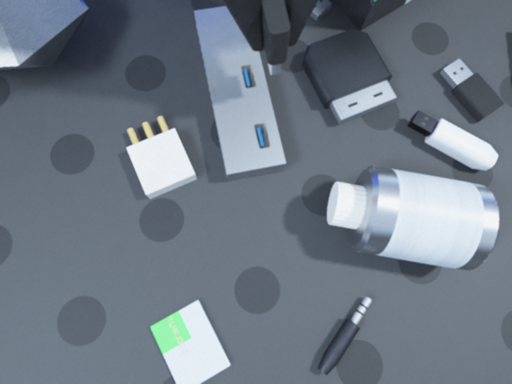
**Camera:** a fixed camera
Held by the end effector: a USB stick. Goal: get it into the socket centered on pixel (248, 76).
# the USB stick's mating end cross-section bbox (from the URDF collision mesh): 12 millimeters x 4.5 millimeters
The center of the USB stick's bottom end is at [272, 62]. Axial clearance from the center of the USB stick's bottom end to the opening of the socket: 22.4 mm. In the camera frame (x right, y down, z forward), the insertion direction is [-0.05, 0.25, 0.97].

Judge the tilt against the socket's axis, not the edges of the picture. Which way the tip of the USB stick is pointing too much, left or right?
It points too much to the right.
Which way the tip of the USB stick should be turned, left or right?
It should be turned to the left.
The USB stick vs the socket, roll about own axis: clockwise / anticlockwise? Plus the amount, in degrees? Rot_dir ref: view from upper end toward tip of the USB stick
0 degrees
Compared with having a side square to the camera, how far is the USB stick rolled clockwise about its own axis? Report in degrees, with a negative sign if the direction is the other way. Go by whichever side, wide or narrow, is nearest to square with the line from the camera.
-16
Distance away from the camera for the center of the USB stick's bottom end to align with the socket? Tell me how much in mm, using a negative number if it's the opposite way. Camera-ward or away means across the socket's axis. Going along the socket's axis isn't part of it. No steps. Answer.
5
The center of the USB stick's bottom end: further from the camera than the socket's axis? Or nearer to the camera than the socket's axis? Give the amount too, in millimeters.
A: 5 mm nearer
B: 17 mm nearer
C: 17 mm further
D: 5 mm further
A
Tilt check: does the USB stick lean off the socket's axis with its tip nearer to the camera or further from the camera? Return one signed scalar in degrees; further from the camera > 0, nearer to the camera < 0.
5
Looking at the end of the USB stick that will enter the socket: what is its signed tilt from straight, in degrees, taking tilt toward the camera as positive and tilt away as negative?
-5°
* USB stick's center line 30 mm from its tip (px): [275, 21]
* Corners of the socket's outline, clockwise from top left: [241, 66], [250, 64], [256, 86], [246, 88]
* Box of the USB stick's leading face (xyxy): [264, 49, 280, 75]
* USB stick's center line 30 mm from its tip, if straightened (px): [279, 15]
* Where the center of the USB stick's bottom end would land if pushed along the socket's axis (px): [268, 87]
